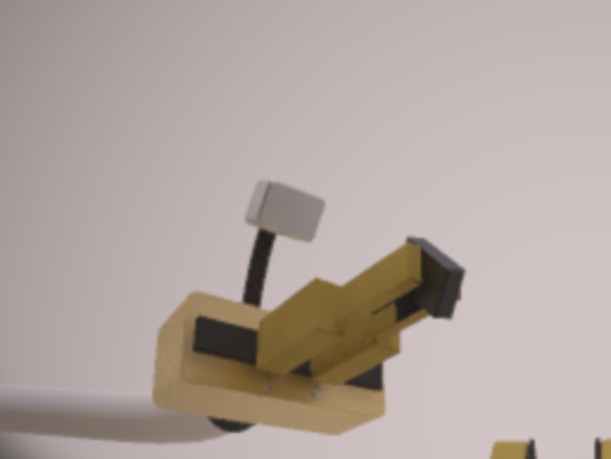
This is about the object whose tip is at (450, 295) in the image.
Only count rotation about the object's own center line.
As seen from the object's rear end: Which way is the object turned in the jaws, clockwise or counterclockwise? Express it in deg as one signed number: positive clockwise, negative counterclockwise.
+16

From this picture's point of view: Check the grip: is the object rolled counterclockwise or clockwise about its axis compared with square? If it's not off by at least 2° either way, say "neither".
Counterclockwise

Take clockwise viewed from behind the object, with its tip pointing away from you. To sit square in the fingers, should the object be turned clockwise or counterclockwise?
Counterclockwise

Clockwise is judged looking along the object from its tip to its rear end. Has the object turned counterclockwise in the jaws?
Yes
